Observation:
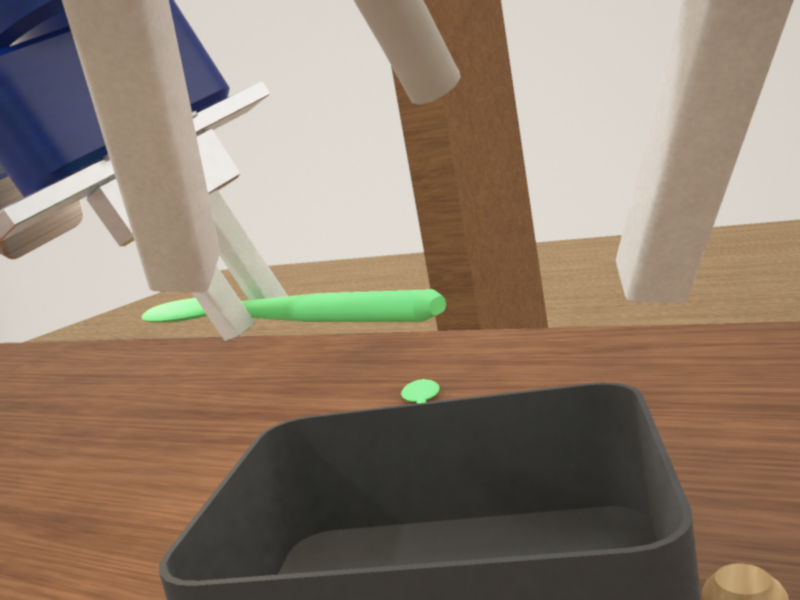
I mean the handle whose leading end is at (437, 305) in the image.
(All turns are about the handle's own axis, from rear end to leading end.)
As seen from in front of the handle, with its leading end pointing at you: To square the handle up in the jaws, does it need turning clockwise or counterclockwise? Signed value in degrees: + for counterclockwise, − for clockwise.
15
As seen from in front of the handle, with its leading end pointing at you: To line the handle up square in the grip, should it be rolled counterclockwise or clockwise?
counterclockwise
